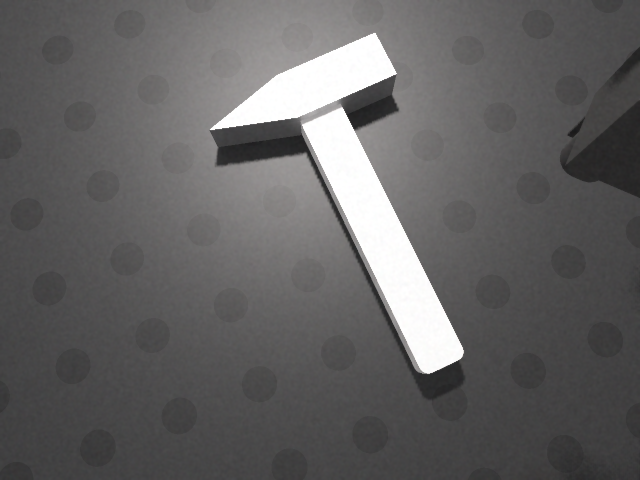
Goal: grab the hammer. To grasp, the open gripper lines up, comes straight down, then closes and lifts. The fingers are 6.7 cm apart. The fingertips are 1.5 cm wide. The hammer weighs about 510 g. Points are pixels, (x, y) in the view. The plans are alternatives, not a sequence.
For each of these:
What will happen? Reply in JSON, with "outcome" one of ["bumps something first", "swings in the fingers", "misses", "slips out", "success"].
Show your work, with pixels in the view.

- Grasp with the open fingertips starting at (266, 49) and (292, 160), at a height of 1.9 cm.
Way in: clear.
The fingers overlap it by 0.8 cm from their tips.
Width at the pads: 2.6 cm
Once gripped, the pads press on it about 10° from head-on.
Weight: about 510 g
Center of mass: (321, 106), 2.3 cm horizontally from the middle of where it's gripped
The pads can hold that.
Answer: {"outcome": "success"}

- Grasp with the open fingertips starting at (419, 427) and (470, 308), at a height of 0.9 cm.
Way in: clear.
The fingers overlap it by 1.1 cm from their tips.
They meet a corner or a slope.
That's too steep for friction to hold.
Answer: {"outcome": "slips out"}

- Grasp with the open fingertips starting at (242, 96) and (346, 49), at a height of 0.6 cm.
Way in: a finger hits the hammer at (353, 42).
Answer: {"outcome": "bumps something first"}
